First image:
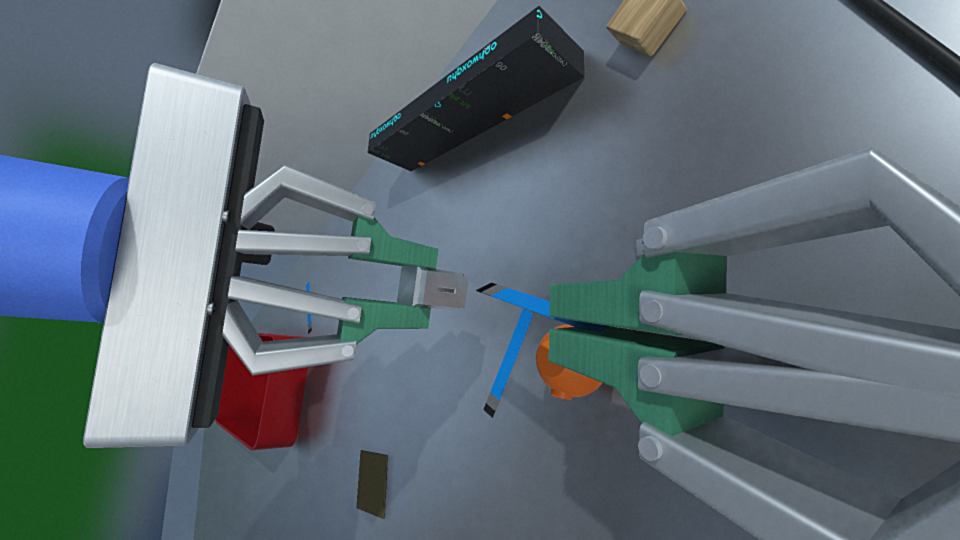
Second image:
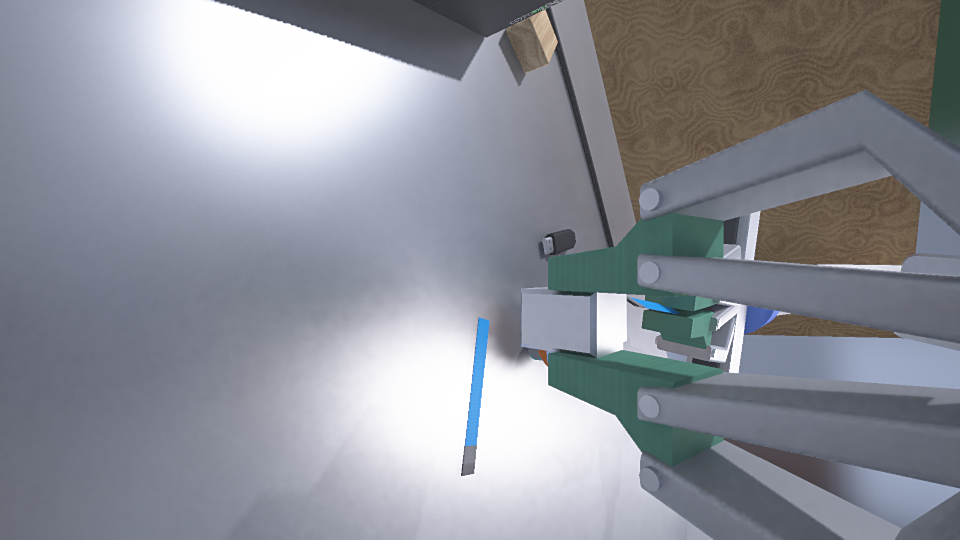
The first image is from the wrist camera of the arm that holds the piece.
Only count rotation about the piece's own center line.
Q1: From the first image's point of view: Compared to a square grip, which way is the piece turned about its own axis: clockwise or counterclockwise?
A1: counterclockwise

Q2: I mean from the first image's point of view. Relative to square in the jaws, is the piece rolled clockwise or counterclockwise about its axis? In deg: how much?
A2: 23° counterclockwise
